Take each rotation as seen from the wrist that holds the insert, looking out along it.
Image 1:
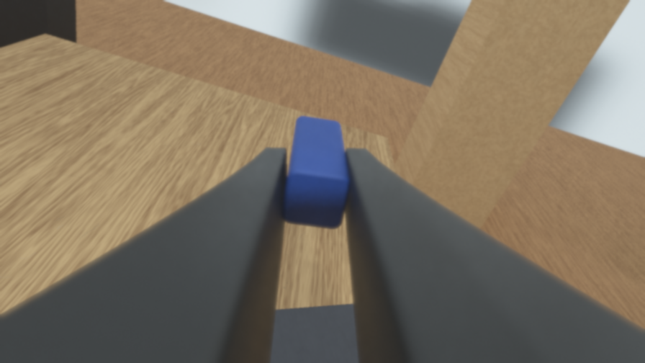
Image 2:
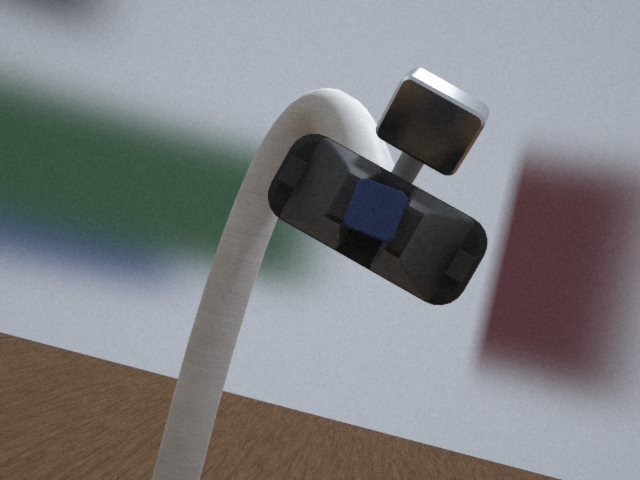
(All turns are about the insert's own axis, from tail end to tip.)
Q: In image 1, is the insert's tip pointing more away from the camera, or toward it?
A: Away

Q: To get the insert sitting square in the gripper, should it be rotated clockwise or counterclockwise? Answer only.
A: Counterclockwise

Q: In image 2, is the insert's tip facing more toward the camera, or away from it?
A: Toward
